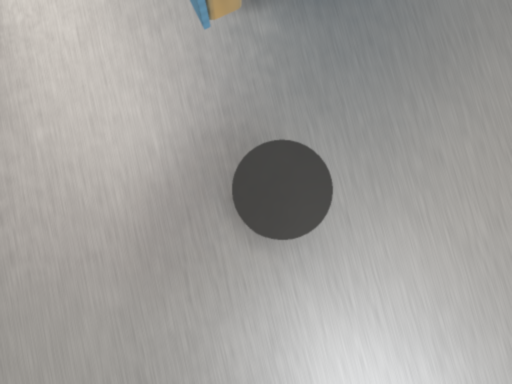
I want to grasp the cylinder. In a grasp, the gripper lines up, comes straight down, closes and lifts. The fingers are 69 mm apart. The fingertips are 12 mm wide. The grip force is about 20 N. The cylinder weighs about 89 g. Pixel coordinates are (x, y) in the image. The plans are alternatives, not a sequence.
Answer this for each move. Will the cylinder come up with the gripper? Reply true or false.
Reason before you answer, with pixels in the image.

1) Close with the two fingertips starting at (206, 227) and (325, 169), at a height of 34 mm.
Way in: clear.
The fingers overlap it by 23 mm from their tips.
Width at the pads: 46 mm
Once gripped, the pads press on it head-on.
Weight: about 89 g
Center of mass: (278, 195), 1 mm horizontally from the middle of where it's gripped
The pads can hold that.
Answer: true

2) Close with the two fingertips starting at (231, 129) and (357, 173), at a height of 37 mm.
Way in: clear.
The fingers overlap it by 20 mm from their tips.
They meet a corner or a slope.
That's too steep for friction to hold.
Answer: false

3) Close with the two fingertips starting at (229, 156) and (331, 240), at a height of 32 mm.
Way in: clear.
The fingers overlap it by 25 mm from their tips.
Width at the pads: 46 mm
Once gripped, the pads press on it head-on.
Weight: about 89 g
Center of mass: (278, 195), 1 mm horizontally from the middle of where it's gripped
The pads can hold that.
Answer: true

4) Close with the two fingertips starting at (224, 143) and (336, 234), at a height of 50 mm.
Way in: clear.
The fingers overlap it by 7 mm from their tips.
Width at the pads: 46 mm
Once gripped, the pads press on it head-on.
Weight: about 89 g
Center of mass: (278, 195), 0 mm horizontally from the middle of where it's gripped
The pads can hold that.
Answer: true

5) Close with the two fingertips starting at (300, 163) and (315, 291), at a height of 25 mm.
Way in: a finger hits the cylinder at (296, 152).
Answer: false
